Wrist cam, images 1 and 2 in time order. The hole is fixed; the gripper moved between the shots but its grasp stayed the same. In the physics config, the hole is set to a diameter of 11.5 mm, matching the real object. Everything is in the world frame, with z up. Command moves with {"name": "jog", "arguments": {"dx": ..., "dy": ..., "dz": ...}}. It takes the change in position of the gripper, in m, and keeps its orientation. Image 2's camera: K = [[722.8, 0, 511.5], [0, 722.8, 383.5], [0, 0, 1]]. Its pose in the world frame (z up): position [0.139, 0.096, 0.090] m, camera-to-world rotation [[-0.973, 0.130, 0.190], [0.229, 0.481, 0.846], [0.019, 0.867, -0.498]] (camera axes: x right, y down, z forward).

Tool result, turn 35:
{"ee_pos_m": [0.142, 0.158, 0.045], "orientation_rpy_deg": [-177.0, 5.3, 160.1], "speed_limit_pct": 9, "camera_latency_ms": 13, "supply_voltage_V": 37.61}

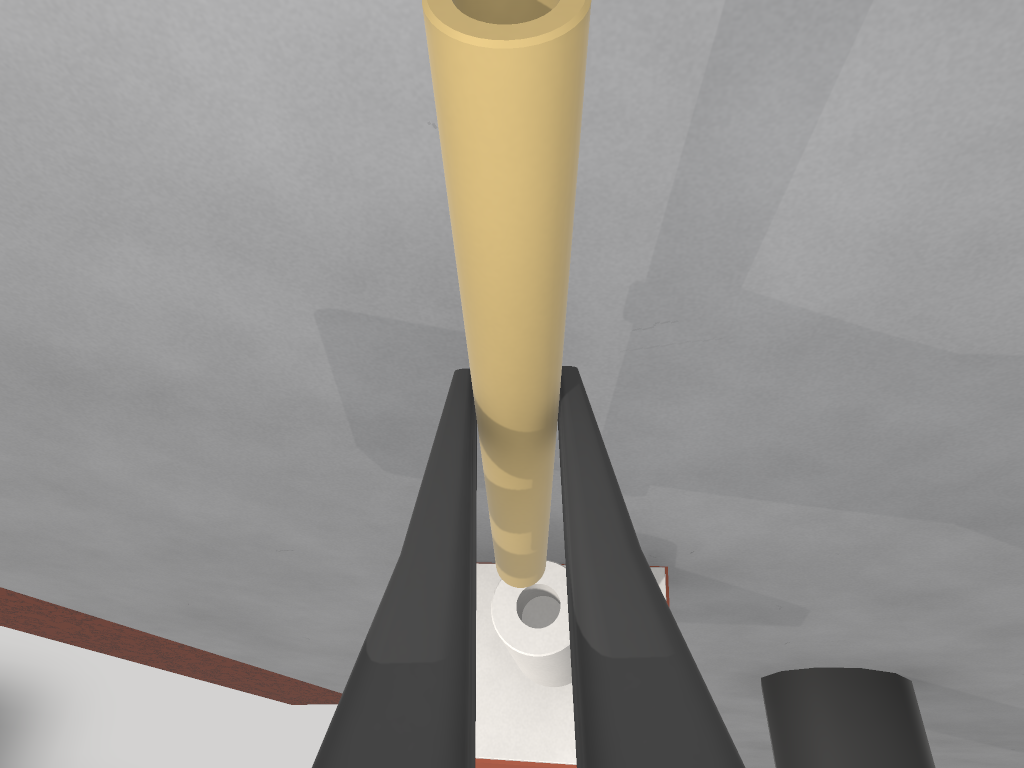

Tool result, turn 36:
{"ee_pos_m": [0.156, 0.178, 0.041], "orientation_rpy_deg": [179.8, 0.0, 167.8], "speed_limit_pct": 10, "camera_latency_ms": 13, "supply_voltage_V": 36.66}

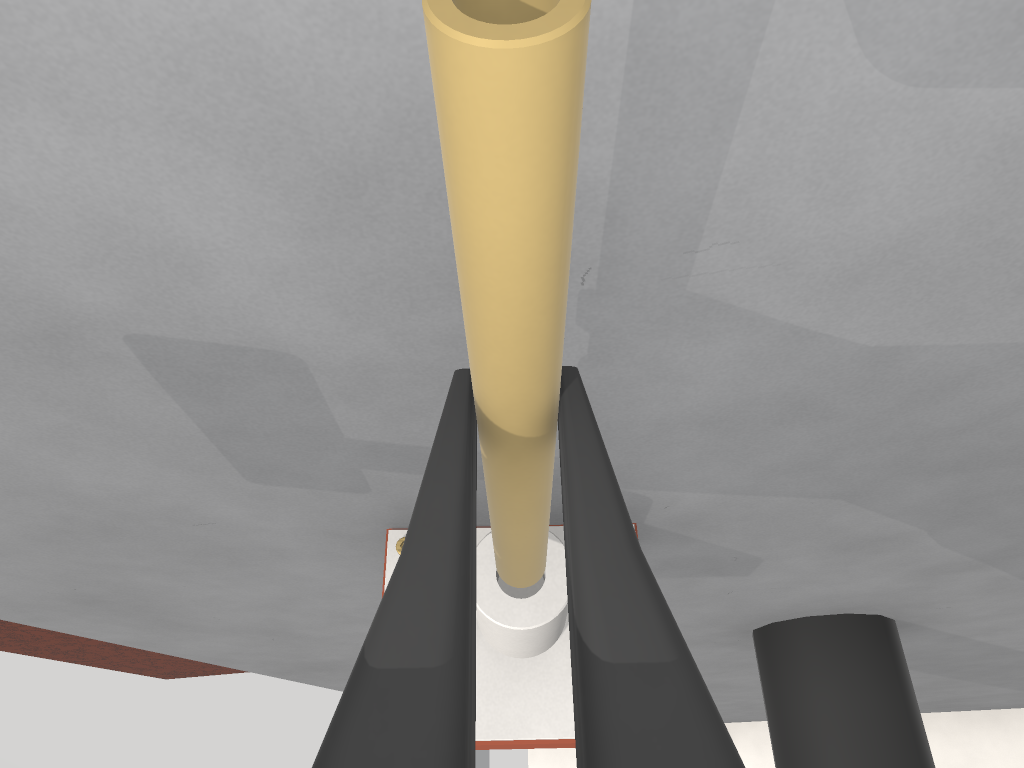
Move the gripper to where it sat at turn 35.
{"name": "jog", "arguments": {"dx": -0.014, "dy": -0.020, "dz": 0.004}}
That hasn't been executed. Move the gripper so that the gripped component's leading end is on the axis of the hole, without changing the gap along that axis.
{"name": "jog", "arguments": {"dx": 0.000, "dy": 0.000, "dz": 0.000}}
